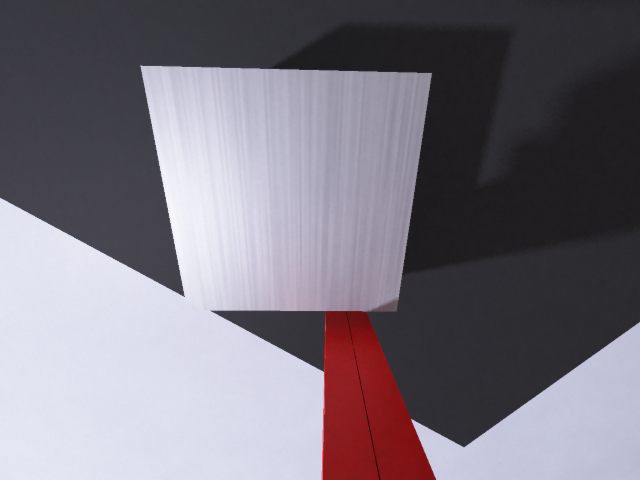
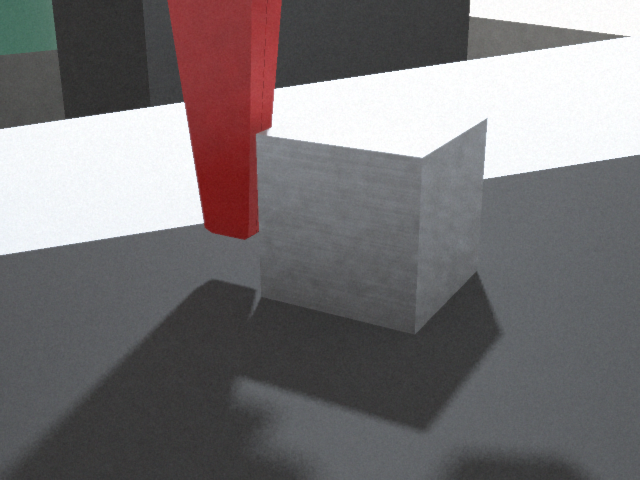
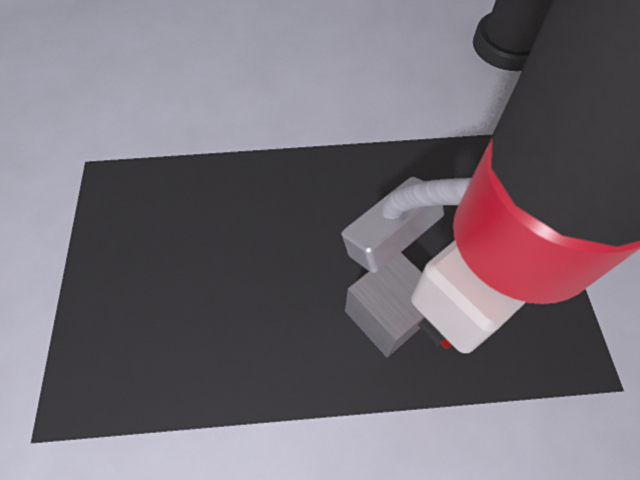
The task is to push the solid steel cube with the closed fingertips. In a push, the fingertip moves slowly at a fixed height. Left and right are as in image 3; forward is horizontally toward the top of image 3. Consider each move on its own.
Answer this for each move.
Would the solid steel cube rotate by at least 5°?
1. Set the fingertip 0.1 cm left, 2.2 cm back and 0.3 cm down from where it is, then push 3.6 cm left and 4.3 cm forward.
No
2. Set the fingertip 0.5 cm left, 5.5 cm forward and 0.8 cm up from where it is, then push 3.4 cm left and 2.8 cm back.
No
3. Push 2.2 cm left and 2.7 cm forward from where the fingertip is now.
Yes
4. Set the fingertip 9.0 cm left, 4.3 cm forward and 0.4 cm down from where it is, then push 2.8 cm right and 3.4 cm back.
Yes
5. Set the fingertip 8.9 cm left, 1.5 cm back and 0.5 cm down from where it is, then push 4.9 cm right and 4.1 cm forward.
No
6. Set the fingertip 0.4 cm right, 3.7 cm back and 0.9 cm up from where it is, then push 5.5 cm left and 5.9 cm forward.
Yes
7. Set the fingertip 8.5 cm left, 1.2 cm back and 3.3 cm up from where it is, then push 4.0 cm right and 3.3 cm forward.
No
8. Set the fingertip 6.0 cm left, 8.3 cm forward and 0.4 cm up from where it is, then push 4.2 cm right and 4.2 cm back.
Yes
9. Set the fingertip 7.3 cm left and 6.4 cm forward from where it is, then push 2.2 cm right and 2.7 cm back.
No
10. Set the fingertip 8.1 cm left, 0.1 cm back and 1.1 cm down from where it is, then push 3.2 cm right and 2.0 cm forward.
No
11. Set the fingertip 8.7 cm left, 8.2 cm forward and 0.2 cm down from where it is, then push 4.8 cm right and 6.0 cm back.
No
